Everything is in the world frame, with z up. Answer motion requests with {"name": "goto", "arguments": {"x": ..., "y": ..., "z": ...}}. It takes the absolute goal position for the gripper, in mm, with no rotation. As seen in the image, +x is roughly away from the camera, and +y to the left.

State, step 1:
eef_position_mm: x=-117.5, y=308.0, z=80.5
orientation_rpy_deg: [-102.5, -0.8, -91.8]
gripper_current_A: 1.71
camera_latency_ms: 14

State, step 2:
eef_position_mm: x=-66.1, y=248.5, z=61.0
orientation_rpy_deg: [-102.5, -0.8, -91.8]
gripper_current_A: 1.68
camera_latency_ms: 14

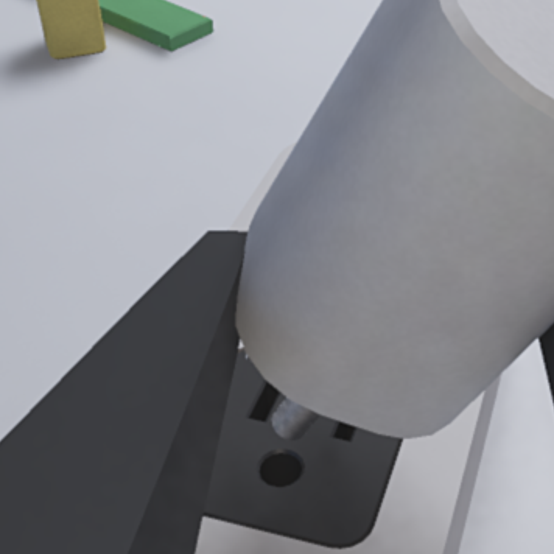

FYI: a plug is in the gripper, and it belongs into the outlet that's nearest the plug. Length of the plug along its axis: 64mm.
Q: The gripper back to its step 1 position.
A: {"name": "goto", "arguments": {"x": -117.5, "y": 308.0, "z": 80.5}}
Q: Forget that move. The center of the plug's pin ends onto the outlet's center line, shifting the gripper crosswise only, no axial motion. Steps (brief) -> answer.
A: Now at x=-66.1, y=248.5, z=61.0
Move by x=0.0, y=-0.2, z=0.0
x: -66.1 + 0.0 = -66.1
y: 248.5 - 0.2 = 248.3
z: 61.0 + 0.0 = 61.0
So: {"name": "goto", "arguments": {"x": -66.1, "y": 248.3, "z": 61.0}}
